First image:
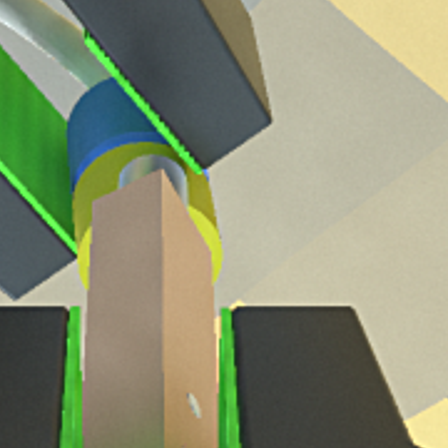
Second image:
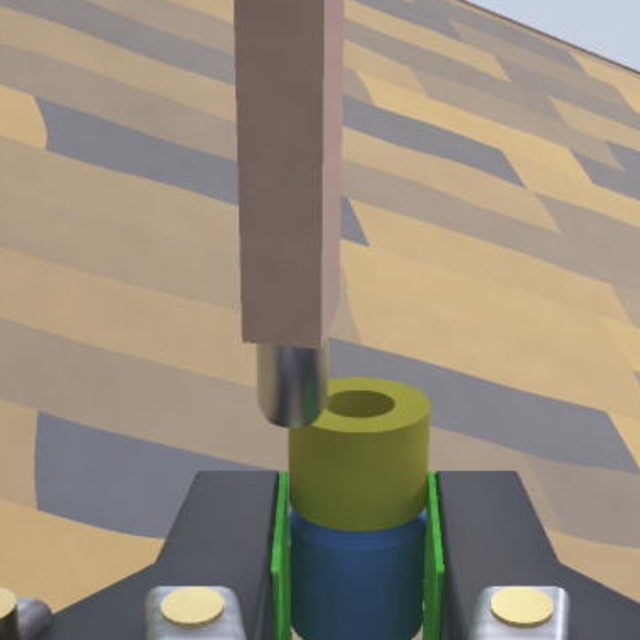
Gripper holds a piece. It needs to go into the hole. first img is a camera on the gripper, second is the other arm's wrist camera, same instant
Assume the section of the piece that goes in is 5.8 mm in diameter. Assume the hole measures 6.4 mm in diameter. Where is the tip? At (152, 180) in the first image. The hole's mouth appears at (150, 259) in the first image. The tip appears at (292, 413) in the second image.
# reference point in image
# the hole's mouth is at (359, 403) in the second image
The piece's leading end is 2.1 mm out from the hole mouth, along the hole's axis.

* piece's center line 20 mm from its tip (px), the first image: (152, 299)
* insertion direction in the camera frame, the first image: [-0.08, -0.60, 0.80]
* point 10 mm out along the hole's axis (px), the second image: (360, 294)
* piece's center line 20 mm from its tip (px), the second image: (291, 180)
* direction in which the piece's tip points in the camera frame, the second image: [-0.02, 0.84, 0.54]
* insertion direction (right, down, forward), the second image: [-0.01, 0.90, 0.44]
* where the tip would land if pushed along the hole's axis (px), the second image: (292, 437)
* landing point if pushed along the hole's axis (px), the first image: (150, 167)
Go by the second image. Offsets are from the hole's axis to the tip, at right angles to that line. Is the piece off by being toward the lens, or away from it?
Toward the lens, 7.2 mm.
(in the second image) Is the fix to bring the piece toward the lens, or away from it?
Away from the lens, 7.2 mm.
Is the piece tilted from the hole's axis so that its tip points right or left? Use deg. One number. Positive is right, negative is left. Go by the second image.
-1
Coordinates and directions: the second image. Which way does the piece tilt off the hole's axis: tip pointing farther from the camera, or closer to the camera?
farther
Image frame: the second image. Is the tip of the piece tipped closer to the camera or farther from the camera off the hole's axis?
farther
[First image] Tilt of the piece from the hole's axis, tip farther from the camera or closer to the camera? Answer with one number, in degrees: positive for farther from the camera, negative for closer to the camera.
5
